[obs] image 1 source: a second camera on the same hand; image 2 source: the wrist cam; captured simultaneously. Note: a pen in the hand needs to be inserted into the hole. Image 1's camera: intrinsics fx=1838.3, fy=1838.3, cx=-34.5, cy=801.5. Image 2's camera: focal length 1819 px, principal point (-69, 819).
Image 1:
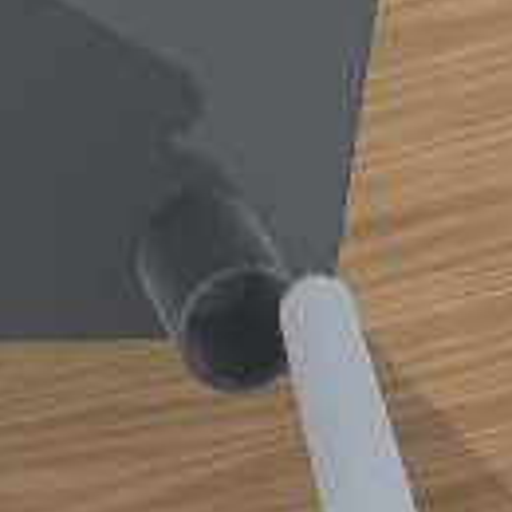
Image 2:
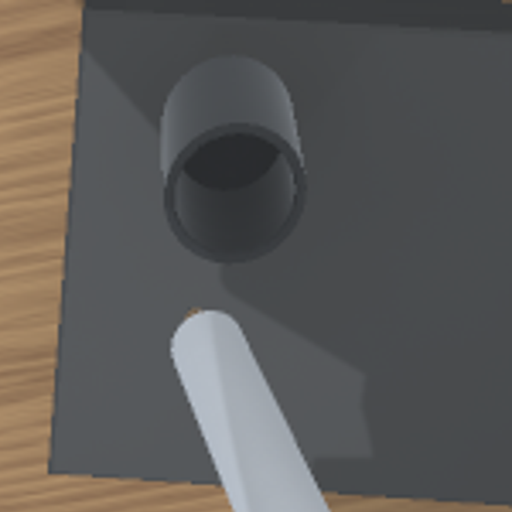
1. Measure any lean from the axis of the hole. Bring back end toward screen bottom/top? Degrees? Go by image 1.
Toward screen top, 2°
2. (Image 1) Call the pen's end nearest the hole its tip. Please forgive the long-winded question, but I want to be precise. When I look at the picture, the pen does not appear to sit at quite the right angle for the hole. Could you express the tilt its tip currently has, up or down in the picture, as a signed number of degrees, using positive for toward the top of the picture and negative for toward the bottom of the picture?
+2°
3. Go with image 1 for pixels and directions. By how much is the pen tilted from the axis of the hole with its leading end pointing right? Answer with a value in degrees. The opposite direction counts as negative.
8
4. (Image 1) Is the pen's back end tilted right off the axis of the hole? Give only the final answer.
no
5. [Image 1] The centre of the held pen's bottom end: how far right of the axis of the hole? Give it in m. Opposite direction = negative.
0.006
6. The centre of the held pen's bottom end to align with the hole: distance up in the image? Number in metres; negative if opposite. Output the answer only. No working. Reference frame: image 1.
-0.014
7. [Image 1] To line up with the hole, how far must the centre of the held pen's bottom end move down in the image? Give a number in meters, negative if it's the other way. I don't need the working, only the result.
0.014
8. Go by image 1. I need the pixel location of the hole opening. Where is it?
(243, 329)
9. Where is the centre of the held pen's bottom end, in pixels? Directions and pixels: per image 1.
(305, 272)
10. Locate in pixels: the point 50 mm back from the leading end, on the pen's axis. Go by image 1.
(346, 427)
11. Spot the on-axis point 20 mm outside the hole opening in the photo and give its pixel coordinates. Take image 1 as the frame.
(273, 382)
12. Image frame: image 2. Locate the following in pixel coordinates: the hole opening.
(234, 195)
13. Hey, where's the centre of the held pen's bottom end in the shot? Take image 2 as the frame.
(191, 310)
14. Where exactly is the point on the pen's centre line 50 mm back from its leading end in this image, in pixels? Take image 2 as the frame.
(254, 452)
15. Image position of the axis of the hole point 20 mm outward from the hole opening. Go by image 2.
(239, 243)
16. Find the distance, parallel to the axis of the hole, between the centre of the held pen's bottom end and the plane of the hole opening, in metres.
0.012 m
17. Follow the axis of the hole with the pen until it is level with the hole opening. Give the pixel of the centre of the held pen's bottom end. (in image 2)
(190, 280)
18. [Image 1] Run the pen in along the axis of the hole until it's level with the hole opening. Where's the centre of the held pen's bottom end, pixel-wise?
(286, 244)
